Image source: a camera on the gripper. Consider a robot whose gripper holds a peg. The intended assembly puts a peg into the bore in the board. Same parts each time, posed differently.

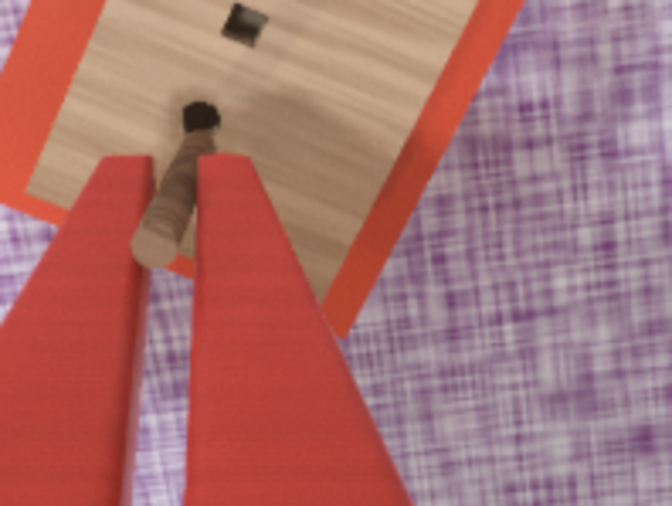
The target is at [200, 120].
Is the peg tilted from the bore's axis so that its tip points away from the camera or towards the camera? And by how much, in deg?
away, 9°

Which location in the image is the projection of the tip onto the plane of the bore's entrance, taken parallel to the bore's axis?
[200, 130]

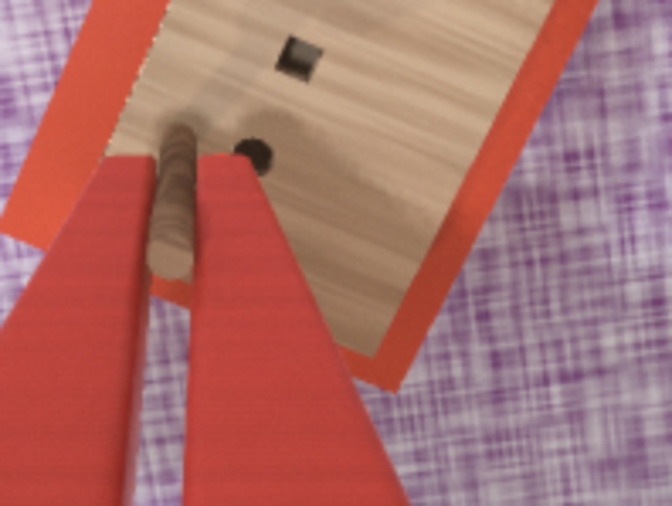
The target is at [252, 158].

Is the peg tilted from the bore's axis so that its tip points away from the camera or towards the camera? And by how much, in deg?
away, 2°

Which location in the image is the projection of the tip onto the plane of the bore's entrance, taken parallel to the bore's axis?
[179, 138]

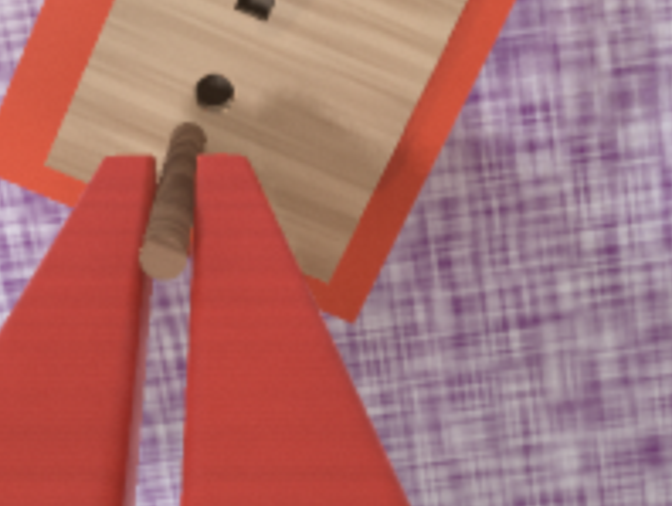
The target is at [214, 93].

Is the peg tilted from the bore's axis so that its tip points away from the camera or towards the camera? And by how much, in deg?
away, 1°

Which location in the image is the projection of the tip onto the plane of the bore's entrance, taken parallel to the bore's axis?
[192, 111]

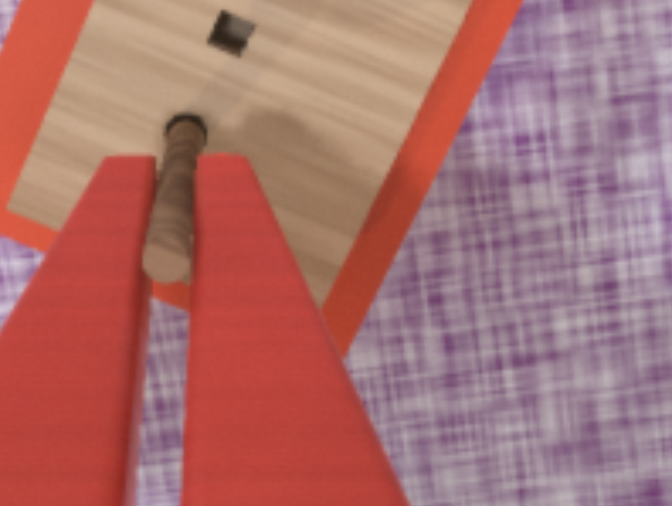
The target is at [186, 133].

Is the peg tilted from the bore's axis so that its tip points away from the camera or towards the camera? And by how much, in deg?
0°

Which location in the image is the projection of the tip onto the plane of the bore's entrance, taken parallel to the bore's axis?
[186, 133]

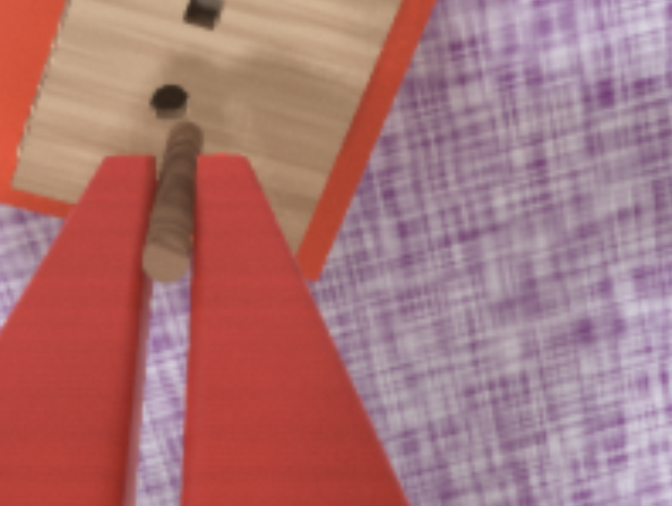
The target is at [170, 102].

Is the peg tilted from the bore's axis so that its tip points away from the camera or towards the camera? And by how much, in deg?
away, 8°

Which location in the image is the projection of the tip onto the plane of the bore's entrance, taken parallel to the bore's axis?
[178, 88]
